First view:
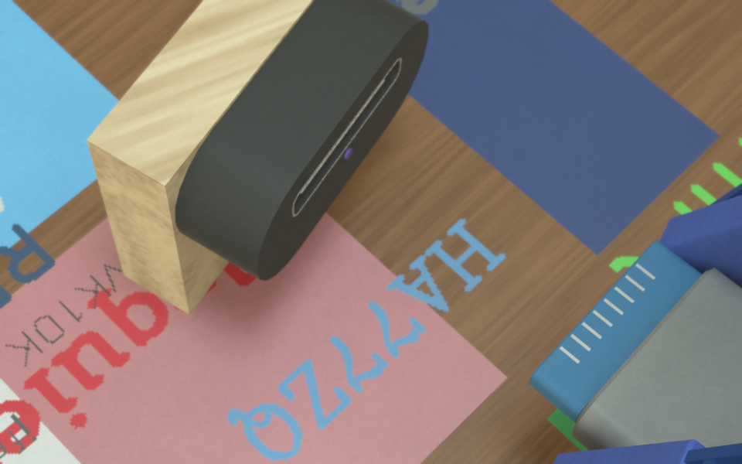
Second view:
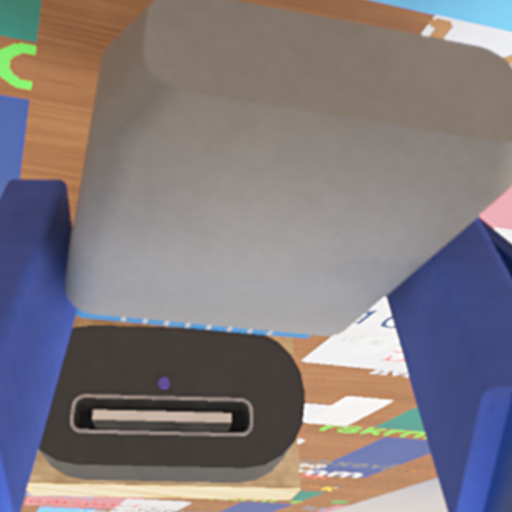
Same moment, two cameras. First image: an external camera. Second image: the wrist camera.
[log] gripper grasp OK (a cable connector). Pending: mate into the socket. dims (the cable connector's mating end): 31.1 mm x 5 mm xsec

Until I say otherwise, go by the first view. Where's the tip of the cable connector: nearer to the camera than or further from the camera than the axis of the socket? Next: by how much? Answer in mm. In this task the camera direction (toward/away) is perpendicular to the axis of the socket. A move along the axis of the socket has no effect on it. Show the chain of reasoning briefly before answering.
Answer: The first view: leading end at (593, 310), socket at (348, 135)
The second view: leading end at (196, 309), socket at (162, 415)
Let g be the gap along the axis, d the offset away from the first view's camera, and s the offset downward in the first view
s ≈ 5.0 mm
In the first view it looks 45.5 mm out along the axis: 0.97 g + 0.25 d = 45.5
In the second view it looks 12.2 mm out along the axis: 0.23 g + 0.91 d + 0.36 s = 12.2
Solving: g = 47.0 mm, d = -0.5 mm
Final answer: 0.5 mm nearer

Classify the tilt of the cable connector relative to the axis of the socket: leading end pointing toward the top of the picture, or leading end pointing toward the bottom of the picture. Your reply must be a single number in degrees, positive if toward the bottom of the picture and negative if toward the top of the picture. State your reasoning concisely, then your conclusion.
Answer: Leading end at (593, 310)
20 mm back along its center line: (699, 394)
If it were straight, that would be at (711, 376)
The difference has a component of 21.6 px toward the bottom of the picture
At about 6.72 px/mm, that's 21.6 / 6.72 = 3.2 mm
Its rear end leans asin(3.2 / 20) = 9° that way, so its leading end points toward the top of the picture
Final answer: -9

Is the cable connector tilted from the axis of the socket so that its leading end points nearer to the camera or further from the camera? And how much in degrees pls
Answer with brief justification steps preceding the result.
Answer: If it were straight, the cable connector would be seen about 88° from end-on
It's seen about 83° from end-on
Its rear end leans 88 - 83 = 5° nearer to the camera, so its leading end points further from the camera
Final answer: 5 degrees further
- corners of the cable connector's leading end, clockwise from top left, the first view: (658, 236), (651, 250), (526, 386), (531, 374)
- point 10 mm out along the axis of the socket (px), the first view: (401, 165)
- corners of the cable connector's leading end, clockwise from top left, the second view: (76, 278), (310, 302), (313, 339), (71, 317)
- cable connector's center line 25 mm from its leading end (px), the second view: (250, 222)
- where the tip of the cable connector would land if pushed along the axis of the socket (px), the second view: (188, 404)
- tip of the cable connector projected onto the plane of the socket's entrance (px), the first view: (332, 163)
